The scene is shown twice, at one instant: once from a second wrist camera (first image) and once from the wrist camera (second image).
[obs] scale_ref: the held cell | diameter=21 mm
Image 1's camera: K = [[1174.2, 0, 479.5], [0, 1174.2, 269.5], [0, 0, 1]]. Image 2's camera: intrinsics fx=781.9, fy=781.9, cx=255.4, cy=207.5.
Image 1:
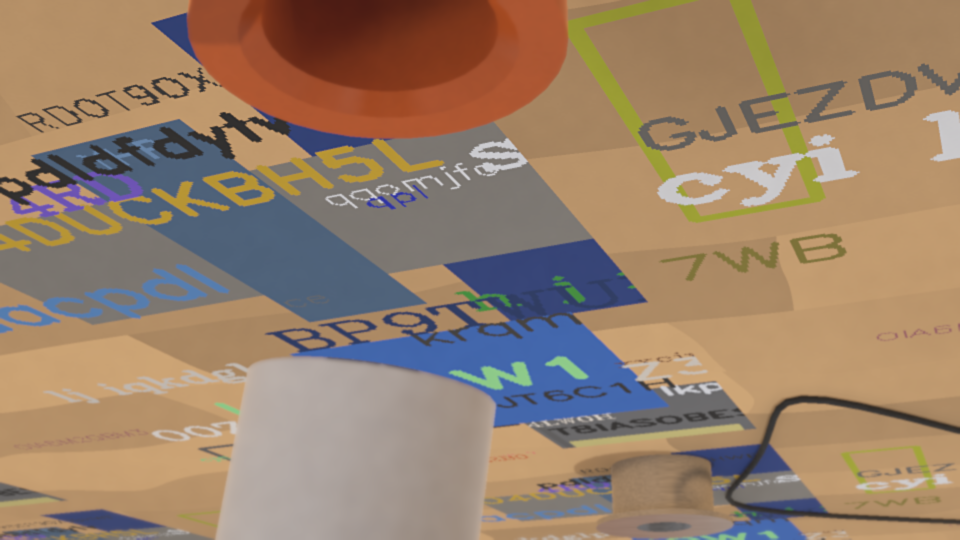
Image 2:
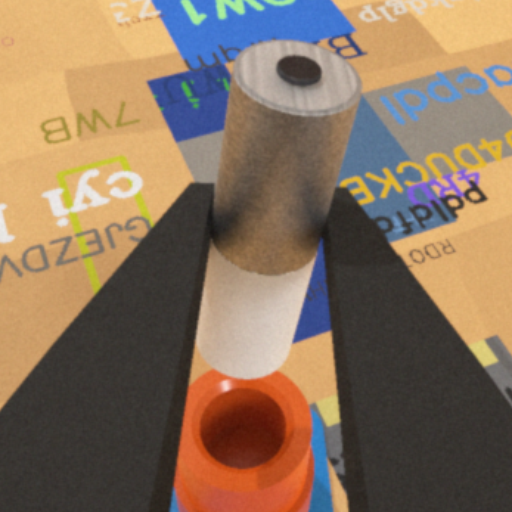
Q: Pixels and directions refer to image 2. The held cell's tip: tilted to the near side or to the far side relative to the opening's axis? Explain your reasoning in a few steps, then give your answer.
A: If it were straight, the held cell would be seen about 32° from end-on
It's seen about 37° from end-on
Its tail end leans 37 - 32 = 5° to the far side, so its tip points to the near side
Answer: Near side
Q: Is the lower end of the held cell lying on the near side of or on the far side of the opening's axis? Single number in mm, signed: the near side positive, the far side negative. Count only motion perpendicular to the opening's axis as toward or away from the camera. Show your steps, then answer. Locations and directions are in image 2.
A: Image 2: tip at (242, 339), opening at (243, 423)
Image 1: tip at (373, 385), opening at (379, 47)
Let g be the gap along the axis, d the offset away from image 2's camera, and s the offset to the right in image 2
s ≈ 0.2 mm
In image 2 it looks 17.8 mm out along the axis: 0.44 g + 0.9 d = 17.8
In image 1 it looks 28.1 mm out along the axis: 0.84 g + 0.54 d + 0.08 s = 28.1
Solving: g = 30.2 mm, d = 5.0 mm
Answer: -5.0
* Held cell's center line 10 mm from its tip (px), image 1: (354, 504)
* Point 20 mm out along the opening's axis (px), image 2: (242, 382)
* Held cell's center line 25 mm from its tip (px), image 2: (258, 263)
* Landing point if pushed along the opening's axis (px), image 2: (243, 404)
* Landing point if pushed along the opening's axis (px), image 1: (384, 76)
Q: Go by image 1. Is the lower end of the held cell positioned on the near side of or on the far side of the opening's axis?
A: Far side
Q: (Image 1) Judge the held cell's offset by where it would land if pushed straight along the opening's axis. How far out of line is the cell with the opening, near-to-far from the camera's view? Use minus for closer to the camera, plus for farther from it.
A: +4.9 mm
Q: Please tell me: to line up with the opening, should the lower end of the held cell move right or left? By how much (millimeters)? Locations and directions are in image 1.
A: 0.5 mm left
